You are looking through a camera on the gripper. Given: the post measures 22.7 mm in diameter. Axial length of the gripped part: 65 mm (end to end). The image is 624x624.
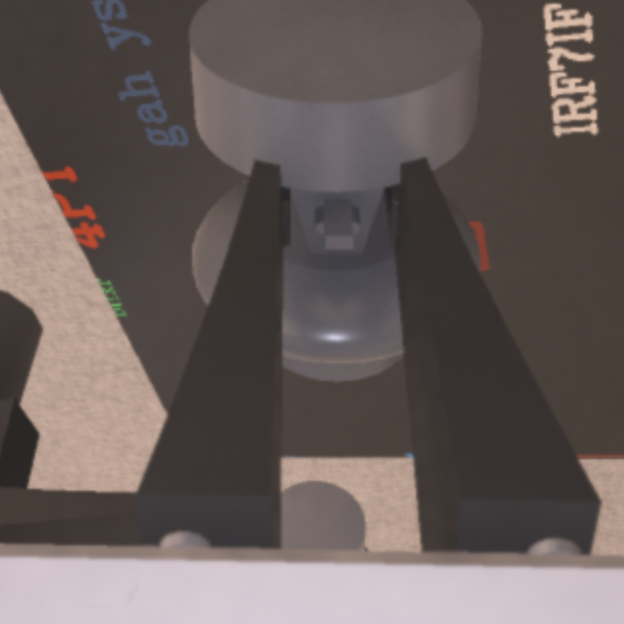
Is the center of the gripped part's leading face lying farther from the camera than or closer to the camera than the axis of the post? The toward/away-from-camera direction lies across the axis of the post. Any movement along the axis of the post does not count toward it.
Closer
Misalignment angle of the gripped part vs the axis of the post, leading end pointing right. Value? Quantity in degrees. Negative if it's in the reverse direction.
1
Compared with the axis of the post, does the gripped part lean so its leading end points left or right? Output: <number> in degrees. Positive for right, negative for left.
1
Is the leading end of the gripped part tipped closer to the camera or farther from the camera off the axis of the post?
Closer
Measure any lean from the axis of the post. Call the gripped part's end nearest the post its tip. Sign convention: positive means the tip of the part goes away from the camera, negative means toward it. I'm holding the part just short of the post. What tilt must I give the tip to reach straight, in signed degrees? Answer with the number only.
3
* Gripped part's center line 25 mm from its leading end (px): (334, 222)
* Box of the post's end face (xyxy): [267, 481, 365, 567]
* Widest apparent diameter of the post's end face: 99 px
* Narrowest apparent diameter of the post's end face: 87 px
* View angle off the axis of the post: 34°
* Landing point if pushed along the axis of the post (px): (332, 533)
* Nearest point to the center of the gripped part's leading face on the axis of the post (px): (315, 314)
